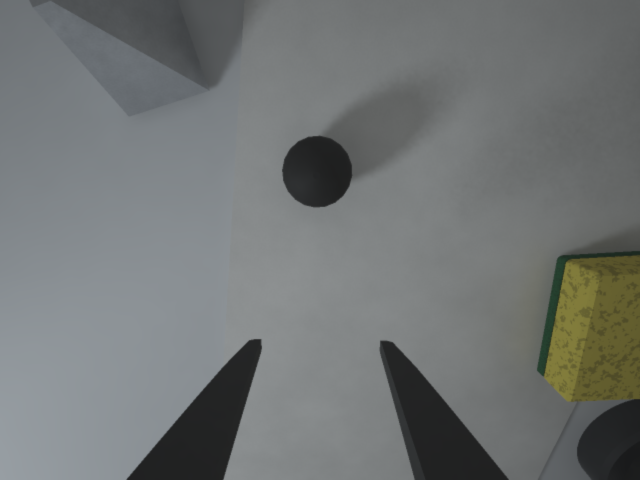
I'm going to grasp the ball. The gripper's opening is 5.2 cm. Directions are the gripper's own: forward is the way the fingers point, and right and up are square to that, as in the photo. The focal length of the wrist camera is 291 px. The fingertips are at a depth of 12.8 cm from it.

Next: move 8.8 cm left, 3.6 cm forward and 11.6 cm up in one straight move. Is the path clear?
Yes

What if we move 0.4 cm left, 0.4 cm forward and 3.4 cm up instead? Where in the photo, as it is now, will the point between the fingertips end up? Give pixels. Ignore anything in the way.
[312, 270]

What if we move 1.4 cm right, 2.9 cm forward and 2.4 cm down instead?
[346, 348]

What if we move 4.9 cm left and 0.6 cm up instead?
[207, 332]
